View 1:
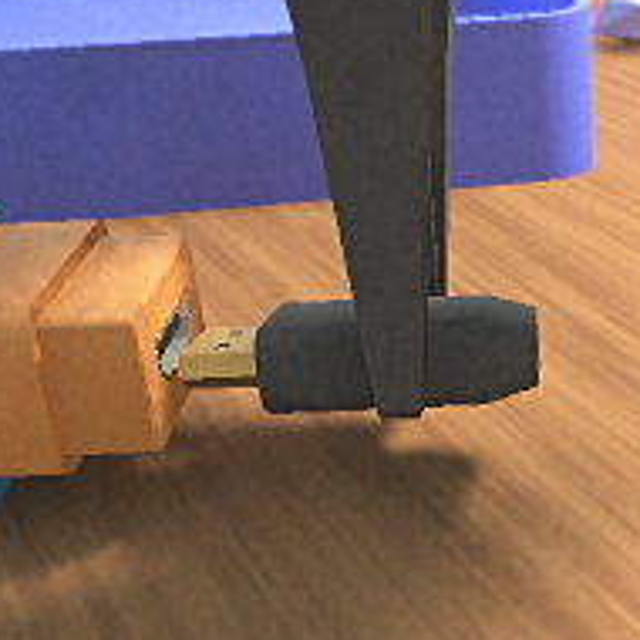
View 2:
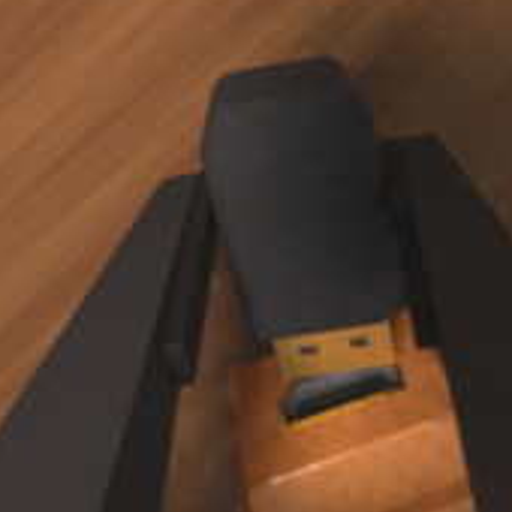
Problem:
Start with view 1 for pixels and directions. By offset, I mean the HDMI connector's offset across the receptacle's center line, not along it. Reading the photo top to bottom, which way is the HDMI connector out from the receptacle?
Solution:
Toward the bottom
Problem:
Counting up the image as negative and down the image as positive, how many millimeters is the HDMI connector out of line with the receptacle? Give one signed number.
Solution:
+2.6 mm
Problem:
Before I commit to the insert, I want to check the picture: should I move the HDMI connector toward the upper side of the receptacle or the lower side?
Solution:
Move it toward the upper side in the picture.
